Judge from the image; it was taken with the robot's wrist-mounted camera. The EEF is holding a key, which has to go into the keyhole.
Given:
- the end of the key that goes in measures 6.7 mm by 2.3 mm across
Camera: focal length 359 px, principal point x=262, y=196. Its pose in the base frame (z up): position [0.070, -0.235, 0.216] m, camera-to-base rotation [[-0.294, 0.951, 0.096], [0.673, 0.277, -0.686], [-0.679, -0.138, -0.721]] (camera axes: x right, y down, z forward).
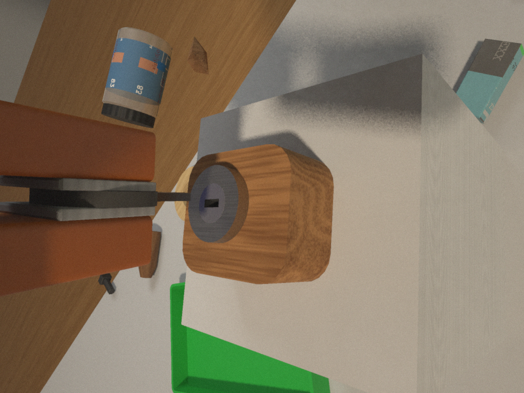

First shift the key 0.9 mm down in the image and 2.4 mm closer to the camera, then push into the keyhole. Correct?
No. Swing the key's rear end 6° up in the image and 15° farther from the camera, pivoting on its tip. Turn it 4° counterclockwise, as seen from its rear end. Then make that move, and guide it straight in.

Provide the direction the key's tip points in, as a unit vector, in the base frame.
[-0.06, -0.28, -0.96]

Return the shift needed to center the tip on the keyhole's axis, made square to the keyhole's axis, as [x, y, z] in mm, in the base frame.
[0.4, 2.5, 0.0]

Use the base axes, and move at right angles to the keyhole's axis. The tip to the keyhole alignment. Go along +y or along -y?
+y
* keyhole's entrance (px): x=211, y=203
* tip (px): x=188, y=196
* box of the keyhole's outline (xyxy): [204, 198, 219, 207]
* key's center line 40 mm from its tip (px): x=59, y=196
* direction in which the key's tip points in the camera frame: [0.48, 0.00, 0.88]
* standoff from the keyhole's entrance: 7.5 mm
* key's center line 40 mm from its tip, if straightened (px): x=39, y=171
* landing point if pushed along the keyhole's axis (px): x=207, y=199
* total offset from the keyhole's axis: 2.5 mm
